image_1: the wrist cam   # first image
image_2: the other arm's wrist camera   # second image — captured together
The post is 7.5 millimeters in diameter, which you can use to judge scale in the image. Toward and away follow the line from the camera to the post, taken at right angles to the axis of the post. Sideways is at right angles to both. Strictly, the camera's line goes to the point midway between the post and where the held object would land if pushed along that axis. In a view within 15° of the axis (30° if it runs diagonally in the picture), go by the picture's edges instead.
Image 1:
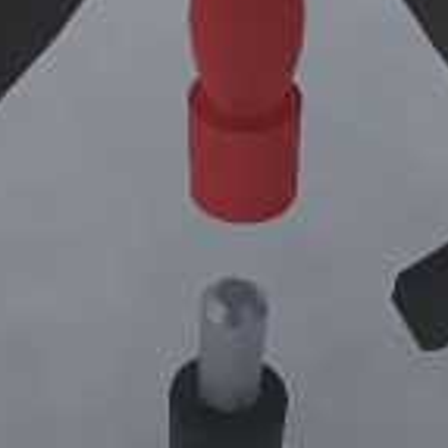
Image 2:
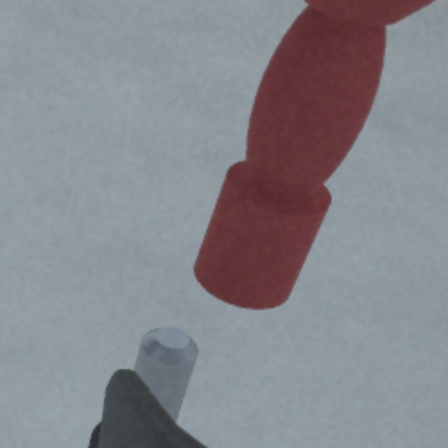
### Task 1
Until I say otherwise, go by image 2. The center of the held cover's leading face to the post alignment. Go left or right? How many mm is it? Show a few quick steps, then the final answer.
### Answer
Bottom at (240, 281), post at (172, 337)
Gap along the axis ≈ 11.3 mm
Pushed straight on, it lands at (216, 351)
Its miss has a component of 46.6 px right
Scale that way ≈ 7.99 px/mm
Offset = 46.6 / 7.99 = 5.8 mm
Answer: Left, 5.8 mm
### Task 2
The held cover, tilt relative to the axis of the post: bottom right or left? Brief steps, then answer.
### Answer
Bottom at (240, 281)
30 mm back along its center line: (338, 36)
If it were straight, that would be at (323, 37)
The difference has a component of 14.1 px right
At about 10.59 px/mm, that's 14.1 / 10.59 = 1.3 mm
Its top leans asin(1.3 / 30) = 2° that way, so its bottom points left
Answer: Left
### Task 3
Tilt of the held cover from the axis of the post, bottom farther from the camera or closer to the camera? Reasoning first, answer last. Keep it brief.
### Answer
If it were straight, the held cover would be seen about 56° from end-on
It's seen about 58° from end-on
Its top leans 58 - 56 = 2° farther from the camera, so its bottom points closer to the camera
Answer: Closer
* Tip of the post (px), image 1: (235, 294)
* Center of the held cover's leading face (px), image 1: (243, 189)
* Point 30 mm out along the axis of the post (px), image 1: (249, 97)
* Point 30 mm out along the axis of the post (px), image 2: (234, 127)
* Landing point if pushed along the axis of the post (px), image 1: (238, 255)
